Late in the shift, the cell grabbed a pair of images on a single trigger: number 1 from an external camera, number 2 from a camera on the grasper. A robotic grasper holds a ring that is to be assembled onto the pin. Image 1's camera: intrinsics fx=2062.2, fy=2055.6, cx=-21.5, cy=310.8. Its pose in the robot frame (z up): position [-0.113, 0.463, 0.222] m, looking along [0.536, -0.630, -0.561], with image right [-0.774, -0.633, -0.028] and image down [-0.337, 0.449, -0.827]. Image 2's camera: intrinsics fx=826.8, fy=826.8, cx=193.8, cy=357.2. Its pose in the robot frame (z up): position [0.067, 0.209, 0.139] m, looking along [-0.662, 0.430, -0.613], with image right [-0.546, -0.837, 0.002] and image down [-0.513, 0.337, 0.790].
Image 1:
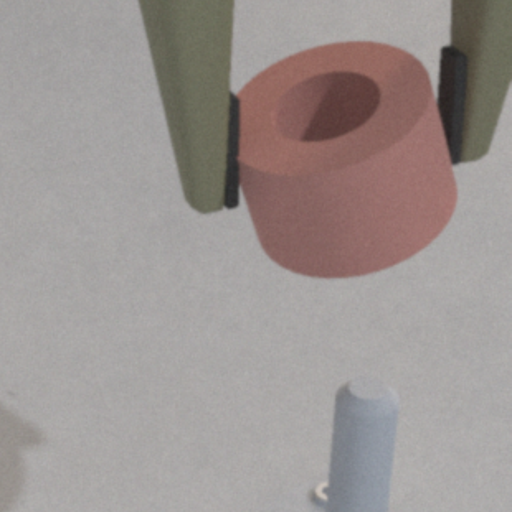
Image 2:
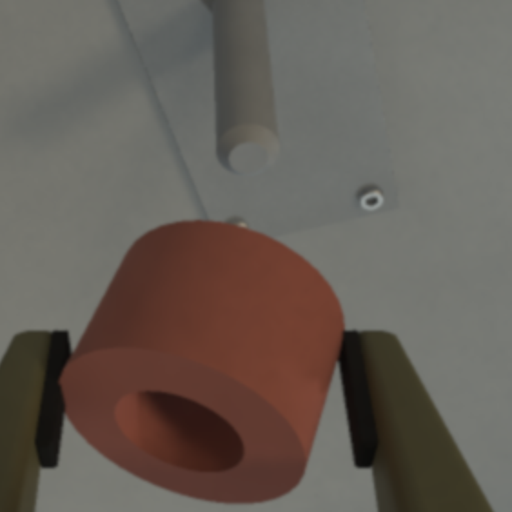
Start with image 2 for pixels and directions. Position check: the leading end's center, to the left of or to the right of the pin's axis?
left
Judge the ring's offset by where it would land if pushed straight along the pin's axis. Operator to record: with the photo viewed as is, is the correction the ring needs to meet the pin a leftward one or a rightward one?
Rightward
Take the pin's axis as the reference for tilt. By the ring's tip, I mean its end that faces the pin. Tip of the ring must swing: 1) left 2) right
1
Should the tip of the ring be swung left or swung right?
It should be swung left.
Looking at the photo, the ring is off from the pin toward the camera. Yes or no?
Yes
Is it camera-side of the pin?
Yes.
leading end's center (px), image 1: (356, 210)
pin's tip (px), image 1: (368, 388)
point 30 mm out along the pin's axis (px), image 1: (385, 211)
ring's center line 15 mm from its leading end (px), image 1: (331, 126)
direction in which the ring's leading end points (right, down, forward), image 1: [0.33, 0.71, 0.62]
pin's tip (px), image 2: (248, 158)
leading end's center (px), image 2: (230, 307)
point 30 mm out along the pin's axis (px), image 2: (258, 318)
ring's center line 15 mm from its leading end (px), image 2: (189, 407)
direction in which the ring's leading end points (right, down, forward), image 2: [0.32, -0.76, 0.57]
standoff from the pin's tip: 29.8 mm
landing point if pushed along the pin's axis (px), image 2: (224, 148)
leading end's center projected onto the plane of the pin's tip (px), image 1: (340, 386)
